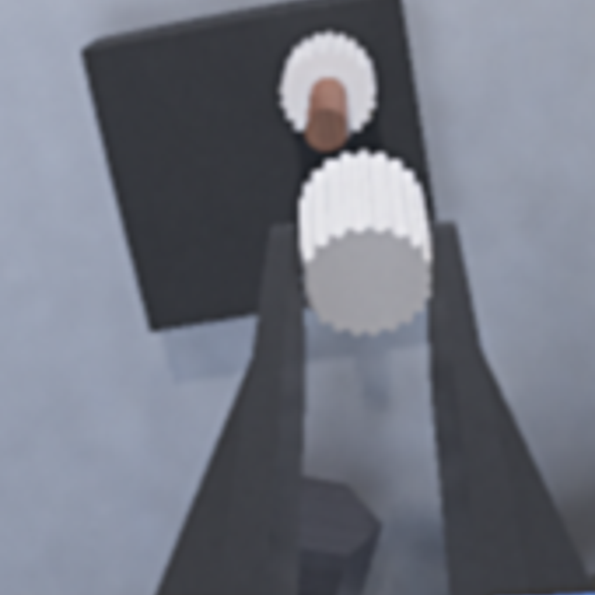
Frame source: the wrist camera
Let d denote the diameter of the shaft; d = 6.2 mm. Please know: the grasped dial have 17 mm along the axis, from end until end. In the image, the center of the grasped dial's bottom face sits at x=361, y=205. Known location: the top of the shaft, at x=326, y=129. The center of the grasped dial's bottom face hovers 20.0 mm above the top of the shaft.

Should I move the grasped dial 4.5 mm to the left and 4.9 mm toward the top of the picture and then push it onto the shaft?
No. Tilt the grasped dial's tail end 13.6 degrees toward the top of the picture, pivoting on its leading end. Then make that move, and guide it straight on.
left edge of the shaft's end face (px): x=304, y=129
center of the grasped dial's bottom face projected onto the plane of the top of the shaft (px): x=358, y=162
